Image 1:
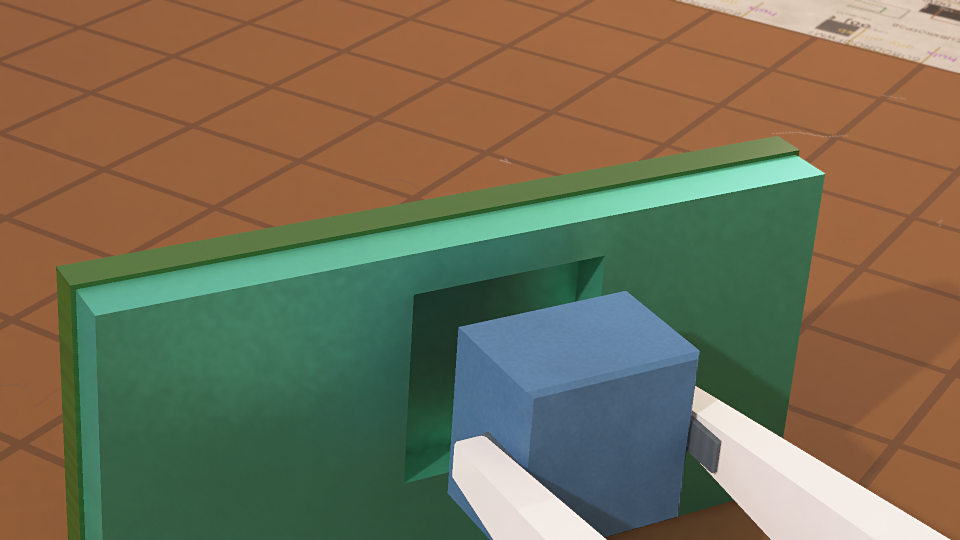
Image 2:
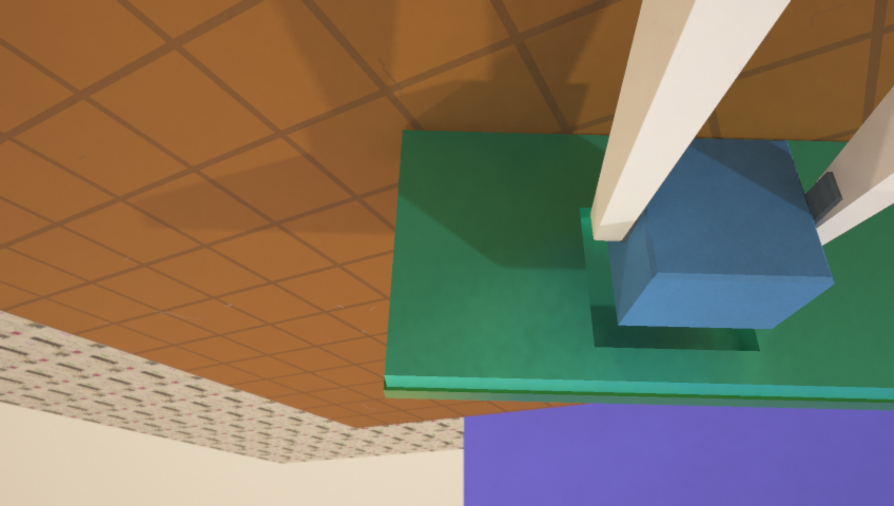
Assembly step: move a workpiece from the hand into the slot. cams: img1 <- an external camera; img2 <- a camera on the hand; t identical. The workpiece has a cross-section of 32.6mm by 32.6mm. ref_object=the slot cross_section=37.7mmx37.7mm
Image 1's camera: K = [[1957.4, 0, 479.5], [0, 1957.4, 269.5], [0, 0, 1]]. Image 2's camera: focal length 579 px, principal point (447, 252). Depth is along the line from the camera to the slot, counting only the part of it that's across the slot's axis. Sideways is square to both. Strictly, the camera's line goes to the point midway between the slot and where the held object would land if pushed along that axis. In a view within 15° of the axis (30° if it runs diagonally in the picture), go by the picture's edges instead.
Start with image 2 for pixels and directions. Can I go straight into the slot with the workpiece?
Yes. It's lined up and straight, so guide it straight in.
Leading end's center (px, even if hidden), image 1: (534, 389)
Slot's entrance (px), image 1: (504, 369)
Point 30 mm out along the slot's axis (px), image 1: (594, 456)
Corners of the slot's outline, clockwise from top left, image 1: (413, 294), (605, 255), (586, 437), (403, 483)
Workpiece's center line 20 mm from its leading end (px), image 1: (596, 448)
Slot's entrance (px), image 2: (664, 274)
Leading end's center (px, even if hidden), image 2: (680, 261)
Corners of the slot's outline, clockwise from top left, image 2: (579, 207), (725, 211), (760, 351), (594, 347)
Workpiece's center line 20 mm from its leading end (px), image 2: (717, 213)
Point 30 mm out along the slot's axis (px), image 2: (716, 206)
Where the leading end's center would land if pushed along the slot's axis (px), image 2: (664, 280)
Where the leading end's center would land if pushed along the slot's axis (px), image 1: (505, 362)
